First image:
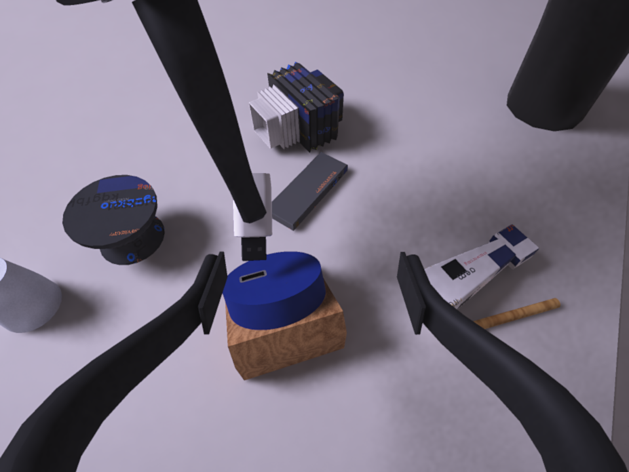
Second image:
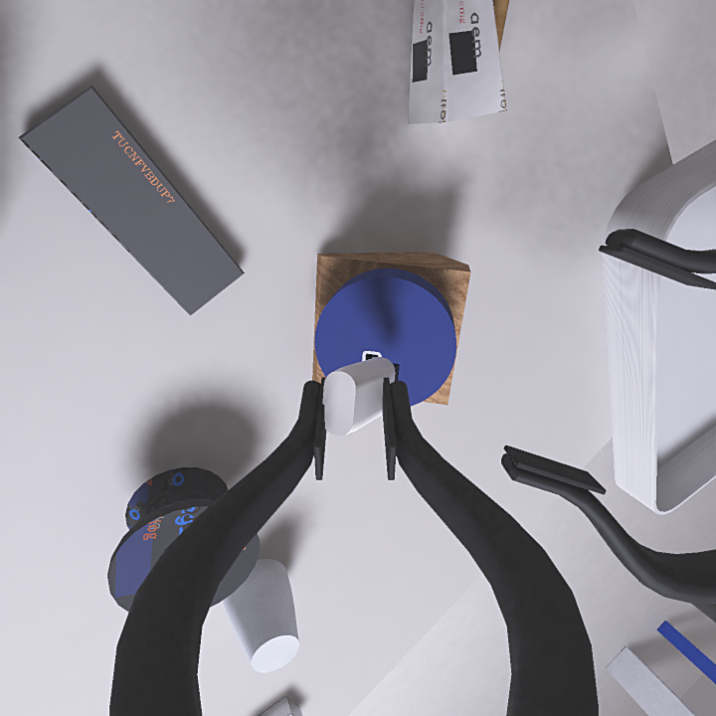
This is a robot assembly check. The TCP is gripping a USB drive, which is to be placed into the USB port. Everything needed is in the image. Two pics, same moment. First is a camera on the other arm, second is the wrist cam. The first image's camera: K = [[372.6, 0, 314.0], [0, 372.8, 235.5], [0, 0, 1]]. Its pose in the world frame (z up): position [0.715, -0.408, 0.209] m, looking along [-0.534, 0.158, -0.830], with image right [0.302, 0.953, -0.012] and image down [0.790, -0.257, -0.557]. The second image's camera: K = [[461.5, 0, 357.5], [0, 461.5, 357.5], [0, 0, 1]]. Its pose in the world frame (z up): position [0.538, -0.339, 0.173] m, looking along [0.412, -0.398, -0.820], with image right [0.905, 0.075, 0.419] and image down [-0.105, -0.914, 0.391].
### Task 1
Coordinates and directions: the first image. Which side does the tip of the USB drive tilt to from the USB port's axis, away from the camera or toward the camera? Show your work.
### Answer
Tip at (254, 260)
10 mm back along its center line: (253, 240)
If it were straight, that would be at (249, 242)
The difference has a component of 2.2 px away from the camera
At about 0.76 px/mm, that's 2.2 / 0.76 = 2.9 mm
Its tail end leans asin(2.9 / 10) = 17° that way, so its tip points toward the camera
Final answer: toward

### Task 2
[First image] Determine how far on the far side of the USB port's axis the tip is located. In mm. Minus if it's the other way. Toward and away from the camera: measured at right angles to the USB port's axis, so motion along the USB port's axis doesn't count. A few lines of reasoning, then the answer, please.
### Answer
The first image: tip at (254, 260), USB port at (253, 276)
The second image: tip at (392, 379), USB port at (370, 368)
Let g be the gap along the axis, d the offset away from the first image's camera, and s the offset to the right in the first image
s ≈ 2.8 mm
In the first image it looks 7.6 mm out along the axis: 0.89 g + 0.46 d = 7.6
In the second image it looks 8.4 mm across the axis (right is positive): -0.98 d - 0.2 s = 8.4
Solving: g = 13.3 mm, d = -9.1 mm
Final answer: -9.1

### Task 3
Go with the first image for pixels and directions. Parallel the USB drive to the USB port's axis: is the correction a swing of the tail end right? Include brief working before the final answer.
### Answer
Tip at (254, 260)
10 mm back along its center line: (253, 240)
If it were straight, that would be at (249, 242)
The difference has a component of 4.9 px right
At about 2.05 px/mm, that's 4.9 / 2.05 = 2.4 mm
Its tail end leans asin(2.4 / 10) = 14° that way, so its tip points left
Final answer: no

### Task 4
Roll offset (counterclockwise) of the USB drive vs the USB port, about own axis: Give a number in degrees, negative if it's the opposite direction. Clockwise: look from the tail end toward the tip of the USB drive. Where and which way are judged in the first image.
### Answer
3
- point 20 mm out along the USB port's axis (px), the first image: (243, 243)
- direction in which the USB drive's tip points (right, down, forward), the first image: [0.01, 1.00, 0.07]
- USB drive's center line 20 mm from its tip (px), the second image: (370, 389)
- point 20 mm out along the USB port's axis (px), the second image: (363, 392)
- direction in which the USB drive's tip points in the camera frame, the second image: [0.41, -0.11, 0.91]
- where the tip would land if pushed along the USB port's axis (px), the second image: (394, 364)
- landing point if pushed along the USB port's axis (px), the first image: (260, 282)
